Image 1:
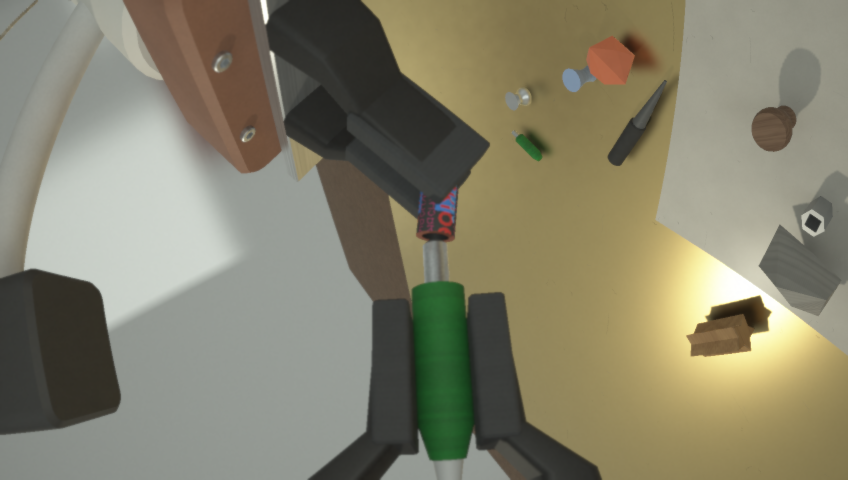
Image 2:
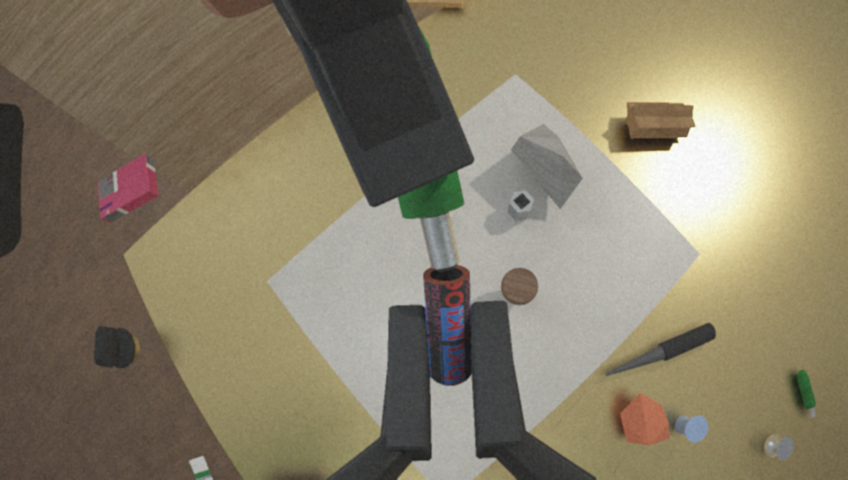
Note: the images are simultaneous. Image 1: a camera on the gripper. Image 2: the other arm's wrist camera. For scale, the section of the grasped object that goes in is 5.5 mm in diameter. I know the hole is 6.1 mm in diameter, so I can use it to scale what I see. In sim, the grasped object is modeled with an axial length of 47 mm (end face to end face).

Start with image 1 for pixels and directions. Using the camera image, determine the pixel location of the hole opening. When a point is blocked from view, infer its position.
(435, 236)
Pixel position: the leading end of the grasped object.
(434, 242)
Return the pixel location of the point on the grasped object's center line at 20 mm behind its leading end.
(440, 330)
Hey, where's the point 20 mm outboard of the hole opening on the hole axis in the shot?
(426, 325)
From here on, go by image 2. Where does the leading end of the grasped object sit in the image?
(446, 267)
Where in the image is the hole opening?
(446, 274)
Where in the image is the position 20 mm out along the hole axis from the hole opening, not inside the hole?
(441, 167)
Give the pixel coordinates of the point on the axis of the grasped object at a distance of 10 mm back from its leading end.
(434, 215)
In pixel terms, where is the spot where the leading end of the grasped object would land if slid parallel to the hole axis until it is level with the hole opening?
(446, 274)
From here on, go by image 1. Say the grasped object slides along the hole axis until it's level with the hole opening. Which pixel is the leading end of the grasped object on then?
(435, 236)
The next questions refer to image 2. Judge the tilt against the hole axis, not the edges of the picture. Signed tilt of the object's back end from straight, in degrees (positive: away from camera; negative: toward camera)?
+7°
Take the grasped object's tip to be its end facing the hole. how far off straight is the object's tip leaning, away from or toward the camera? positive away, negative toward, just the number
-7°
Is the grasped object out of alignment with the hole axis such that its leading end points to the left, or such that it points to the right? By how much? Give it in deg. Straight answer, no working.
right, 9°
